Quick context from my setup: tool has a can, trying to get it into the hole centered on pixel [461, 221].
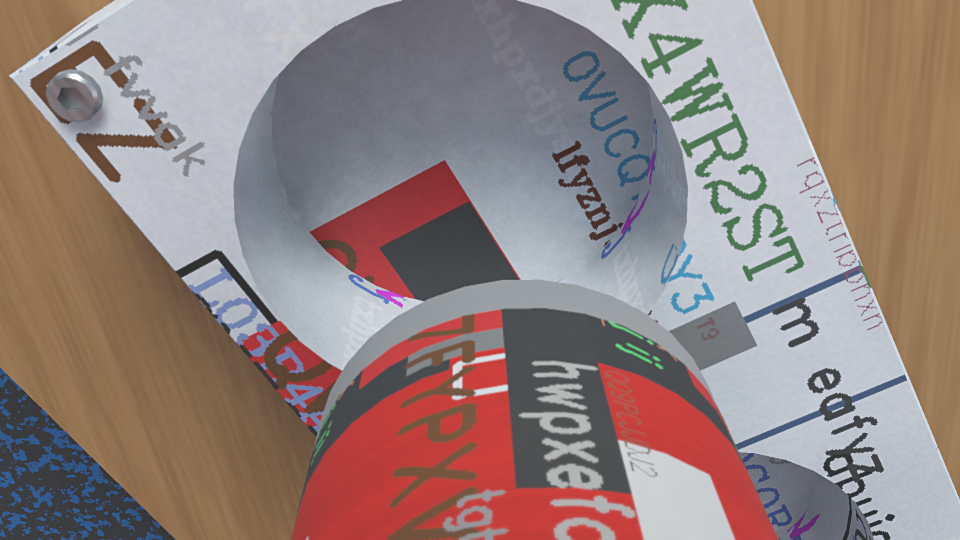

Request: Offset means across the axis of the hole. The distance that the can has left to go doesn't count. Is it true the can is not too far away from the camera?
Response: No
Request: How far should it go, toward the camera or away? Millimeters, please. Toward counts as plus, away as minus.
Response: +28 mm
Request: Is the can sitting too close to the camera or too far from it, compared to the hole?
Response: Too far
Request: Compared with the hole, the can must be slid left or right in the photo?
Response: Left
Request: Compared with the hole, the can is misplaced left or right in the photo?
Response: Right
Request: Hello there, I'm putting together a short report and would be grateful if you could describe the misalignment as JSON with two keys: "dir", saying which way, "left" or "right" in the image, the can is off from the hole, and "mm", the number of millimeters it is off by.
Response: {"dir": "right", "mm": 6}
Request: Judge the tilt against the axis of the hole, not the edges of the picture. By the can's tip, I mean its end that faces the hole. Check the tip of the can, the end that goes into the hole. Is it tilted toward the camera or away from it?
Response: Away from it
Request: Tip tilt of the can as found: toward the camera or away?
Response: As found, the tip is tilted 5.3° away from the camera.
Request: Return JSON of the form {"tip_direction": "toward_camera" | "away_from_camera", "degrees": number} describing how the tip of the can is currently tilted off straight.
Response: {"tip_direction": "away_from_camera", "degrees": 5.3}
